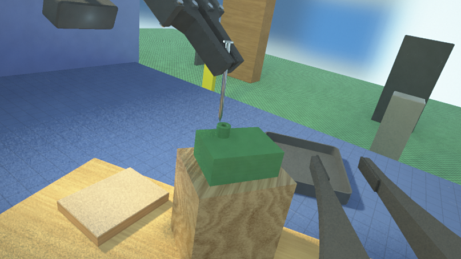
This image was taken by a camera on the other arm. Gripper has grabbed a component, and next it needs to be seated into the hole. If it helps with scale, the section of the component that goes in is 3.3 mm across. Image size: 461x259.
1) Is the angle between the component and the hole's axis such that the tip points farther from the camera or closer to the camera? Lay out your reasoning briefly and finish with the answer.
If it were straight, the component would be seen about 65° from end-on
It's seen about 68° from end-on
Its top leans 68 - 65 = 3° farther from the camera, so its tip points closer to the camera
So: Closer
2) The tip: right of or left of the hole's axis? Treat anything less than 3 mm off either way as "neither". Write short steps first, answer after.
Tip at (219, 121), hole at (224, 124)
Gap along the axis ≈ 1.3 mm
Pushed straight in, it lands at (219, 123)
Its miss has a component of 4.9 px left
Scale that way ≈ 1.27 px/mm
Offset = 4.9 / 1.27 = 3.9 mm
So: Left
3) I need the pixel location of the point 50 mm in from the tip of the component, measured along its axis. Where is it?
(226, 57)
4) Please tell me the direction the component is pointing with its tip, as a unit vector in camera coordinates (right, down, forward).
[-0.12, 0.92, 0.38]
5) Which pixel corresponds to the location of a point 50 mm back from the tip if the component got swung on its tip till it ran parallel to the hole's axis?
(229, 58)
